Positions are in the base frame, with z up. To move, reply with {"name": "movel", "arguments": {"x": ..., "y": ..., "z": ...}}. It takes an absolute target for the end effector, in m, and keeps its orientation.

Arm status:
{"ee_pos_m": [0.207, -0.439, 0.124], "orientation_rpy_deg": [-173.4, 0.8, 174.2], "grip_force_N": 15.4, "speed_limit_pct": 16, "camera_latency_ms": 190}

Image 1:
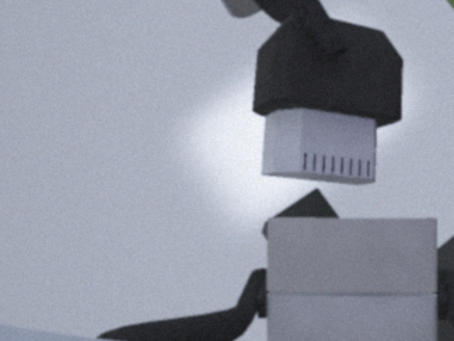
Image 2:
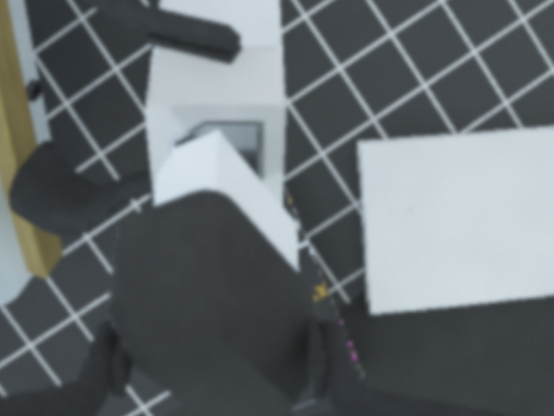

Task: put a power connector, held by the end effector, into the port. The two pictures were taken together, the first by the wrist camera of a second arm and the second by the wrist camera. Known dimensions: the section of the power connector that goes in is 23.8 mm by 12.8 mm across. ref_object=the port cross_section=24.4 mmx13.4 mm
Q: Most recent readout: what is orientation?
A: [-173.4, 0.8, 174.2]
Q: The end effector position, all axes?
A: [0.207, -0.439, 0.124]
